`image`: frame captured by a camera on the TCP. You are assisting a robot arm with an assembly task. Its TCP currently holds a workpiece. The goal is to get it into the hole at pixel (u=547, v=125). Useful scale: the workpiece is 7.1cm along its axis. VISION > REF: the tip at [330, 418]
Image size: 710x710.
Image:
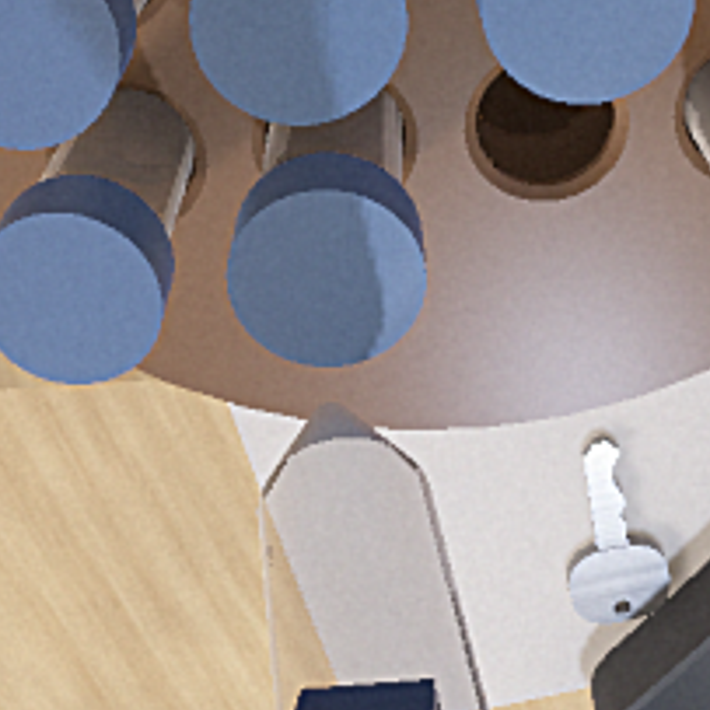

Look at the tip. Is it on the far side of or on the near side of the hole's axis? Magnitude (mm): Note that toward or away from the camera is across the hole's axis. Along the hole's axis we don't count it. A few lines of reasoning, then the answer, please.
Tip at [330, 418], hole at [547, 125]
Gap along the axis ≈ 41.3 mm
Pushed straight in, it lands at [337, 250]
Its miss has a component of 97.8 px to the far side
Scale that way ≈ 6.74 px/mm
Offset = 97.8 / 6.74 = 14.5 mm
Final answer: Far side, 14.5 mm
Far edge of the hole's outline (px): [552, 190]
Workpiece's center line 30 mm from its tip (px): [362, 604]
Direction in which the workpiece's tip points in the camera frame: [-0.20, -0.45, 0.87]
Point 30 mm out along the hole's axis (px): [580, 222]
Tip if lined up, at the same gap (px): [596, 269]
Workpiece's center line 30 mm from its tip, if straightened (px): [325, 601]
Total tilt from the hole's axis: 6°
